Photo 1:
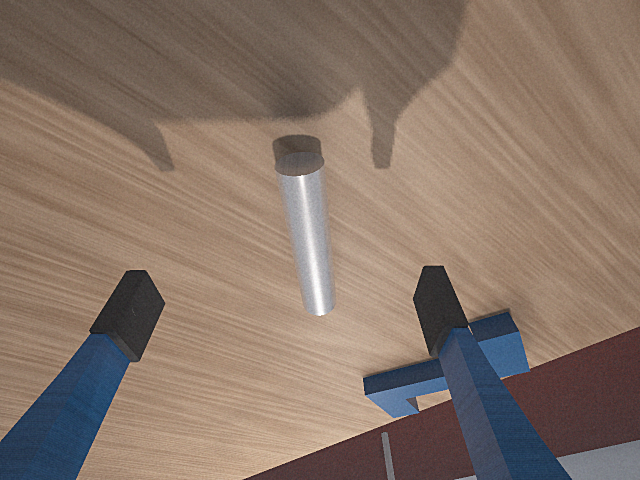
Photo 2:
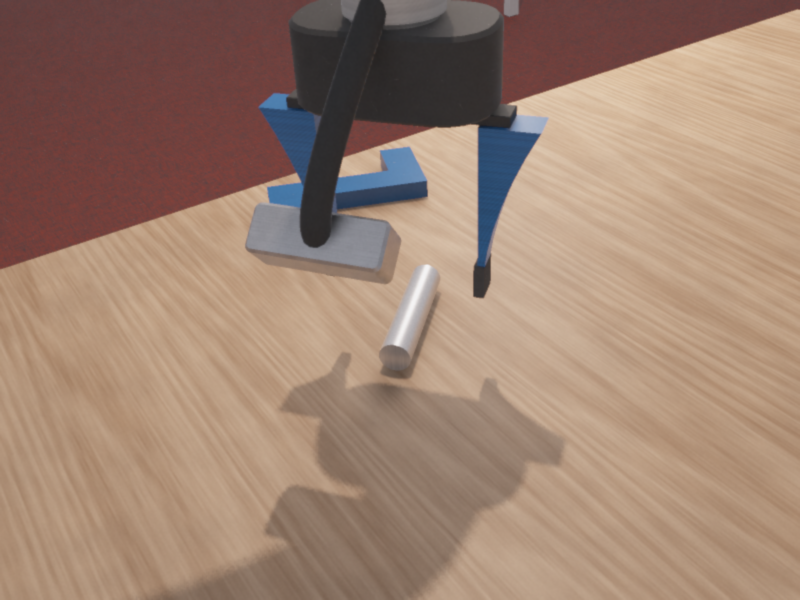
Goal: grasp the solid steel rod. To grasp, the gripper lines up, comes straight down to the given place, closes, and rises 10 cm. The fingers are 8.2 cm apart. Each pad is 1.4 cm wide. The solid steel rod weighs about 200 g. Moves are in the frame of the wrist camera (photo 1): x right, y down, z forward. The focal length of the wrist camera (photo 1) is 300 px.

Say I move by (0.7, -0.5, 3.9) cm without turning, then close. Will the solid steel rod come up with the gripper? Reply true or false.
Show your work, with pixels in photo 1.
Open fingertips: (220, 262) and (404, 259)
Their height above the table: 2.1 cm
Way in: clear.
Between the pads: nothing. They close 0.2 cm short of it.
Answer: false

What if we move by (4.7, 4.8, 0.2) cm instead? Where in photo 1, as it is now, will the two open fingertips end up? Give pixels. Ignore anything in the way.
(305, 433) and (558, 428)

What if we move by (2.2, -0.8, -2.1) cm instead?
(200, 269) and (531, 263)

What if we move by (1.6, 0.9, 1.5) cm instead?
(223, 306) and (447, 302)

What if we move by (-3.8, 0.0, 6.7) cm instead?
(155, 267) and (307, 265)

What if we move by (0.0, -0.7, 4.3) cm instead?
(208, 257) and (386, 255)

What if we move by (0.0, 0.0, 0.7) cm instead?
(167, 283) and (410, 279)

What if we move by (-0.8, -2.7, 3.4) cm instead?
(182, 212) and (373, 209)
